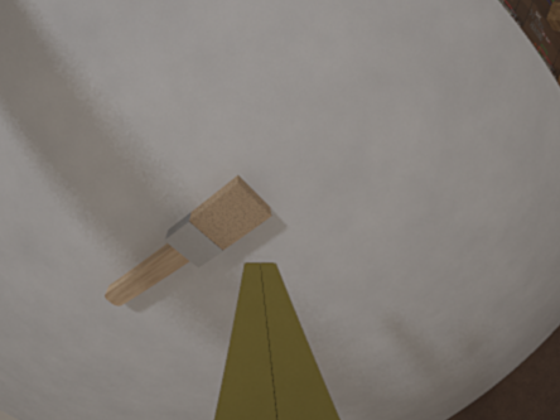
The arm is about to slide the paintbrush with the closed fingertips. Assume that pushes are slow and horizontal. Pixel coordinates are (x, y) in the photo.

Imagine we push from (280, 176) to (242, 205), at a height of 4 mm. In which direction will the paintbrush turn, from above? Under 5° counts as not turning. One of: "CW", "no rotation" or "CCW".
no rotation

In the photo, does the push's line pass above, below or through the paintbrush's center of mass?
Through it

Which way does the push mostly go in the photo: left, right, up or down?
left
